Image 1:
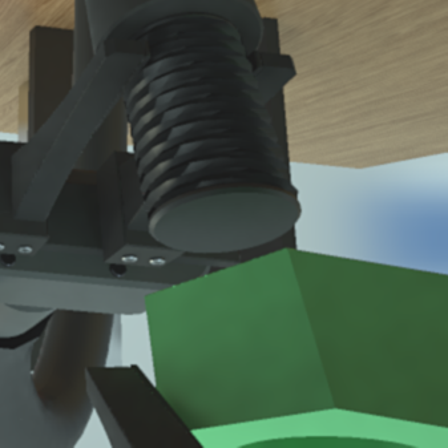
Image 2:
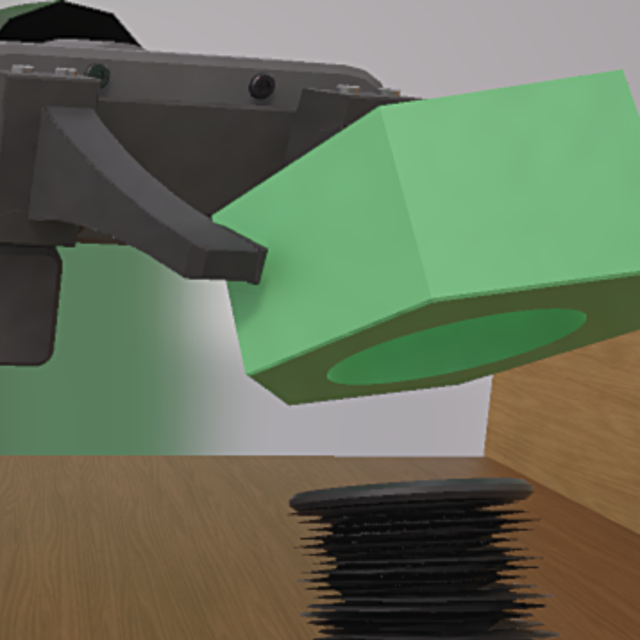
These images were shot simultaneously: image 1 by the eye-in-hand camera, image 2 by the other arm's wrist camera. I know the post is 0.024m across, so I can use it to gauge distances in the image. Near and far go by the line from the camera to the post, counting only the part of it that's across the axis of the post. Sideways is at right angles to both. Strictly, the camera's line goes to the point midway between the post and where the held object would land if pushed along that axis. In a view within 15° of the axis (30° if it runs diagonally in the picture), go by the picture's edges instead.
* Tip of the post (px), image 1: (223, 225)
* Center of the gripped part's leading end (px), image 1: (287, 319)
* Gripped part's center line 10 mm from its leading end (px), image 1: (306, 385)
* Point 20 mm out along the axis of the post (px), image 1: (255, 345)
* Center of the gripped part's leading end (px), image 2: (448, 351)
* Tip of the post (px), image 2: (402, 488)
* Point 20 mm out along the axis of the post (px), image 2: (379, 314)
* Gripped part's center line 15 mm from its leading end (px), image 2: (415, 229)
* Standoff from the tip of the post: 15.2 mm
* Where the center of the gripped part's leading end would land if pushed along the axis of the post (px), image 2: (467, 485)
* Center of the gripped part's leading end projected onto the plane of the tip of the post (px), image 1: (260, 230)
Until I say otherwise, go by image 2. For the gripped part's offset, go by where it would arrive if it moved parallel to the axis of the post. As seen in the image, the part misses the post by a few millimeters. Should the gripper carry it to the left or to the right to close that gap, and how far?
To the left, 6.0 mm
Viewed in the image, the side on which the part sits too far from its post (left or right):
Right
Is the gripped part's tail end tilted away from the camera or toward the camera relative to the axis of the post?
Away
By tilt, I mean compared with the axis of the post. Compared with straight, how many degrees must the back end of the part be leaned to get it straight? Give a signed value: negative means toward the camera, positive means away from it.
-2°
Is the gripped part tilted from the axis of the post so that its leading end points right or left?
Right
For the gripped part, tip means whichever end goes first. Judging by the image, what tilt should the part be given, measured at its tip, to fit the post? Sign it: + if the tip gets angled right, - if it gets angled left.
-6°
